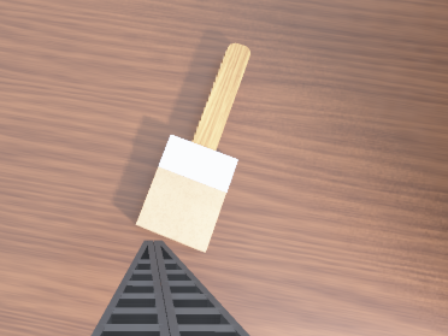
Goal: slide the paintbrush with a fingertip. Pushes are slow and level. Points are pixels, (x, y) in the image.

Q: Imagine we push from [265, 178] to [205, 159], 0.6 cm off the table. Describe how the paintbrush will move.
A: It slides along with almost no turn.
